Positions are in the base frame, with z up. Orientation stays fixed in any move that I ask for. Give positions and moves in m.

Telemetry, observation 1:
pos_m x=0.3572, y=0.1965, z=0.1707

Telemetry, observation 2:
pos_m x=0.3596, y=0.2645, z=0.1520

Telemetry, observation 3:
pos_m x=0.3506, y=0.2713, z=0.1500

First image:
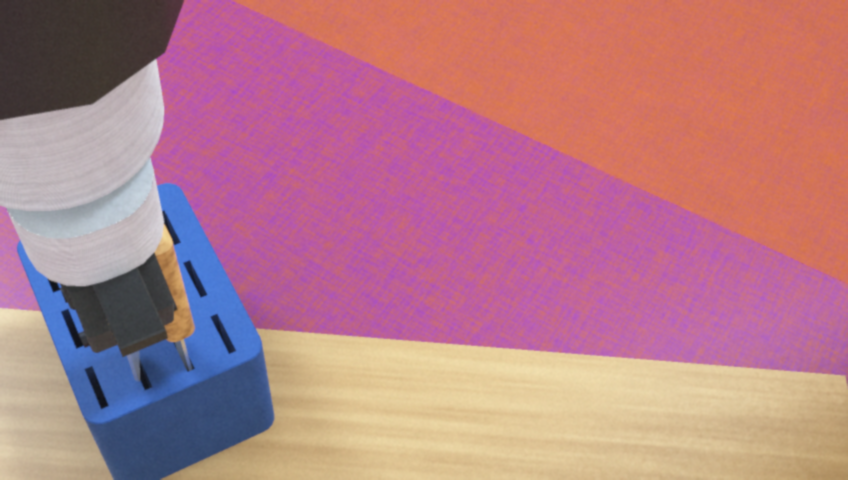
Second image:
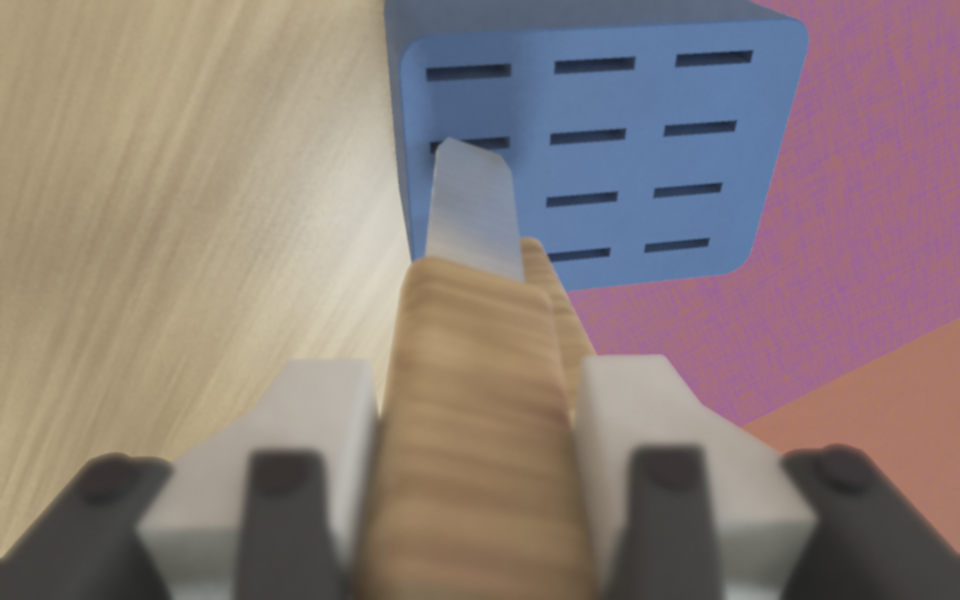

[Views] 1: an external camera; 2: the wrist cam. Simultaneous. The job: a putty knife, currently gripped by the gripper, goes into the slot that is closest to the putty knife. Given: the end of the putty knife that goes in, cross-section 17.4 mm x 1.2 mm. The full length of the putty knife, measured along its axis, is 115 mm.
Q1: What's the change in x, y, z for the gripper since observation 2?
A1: x=-0.0090, y=0.0068, z=-0.0020
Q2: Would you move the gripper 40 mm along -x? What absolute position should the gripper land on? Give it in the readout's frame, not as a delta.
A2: x=0.3106, y=0.2713, z=0.1500
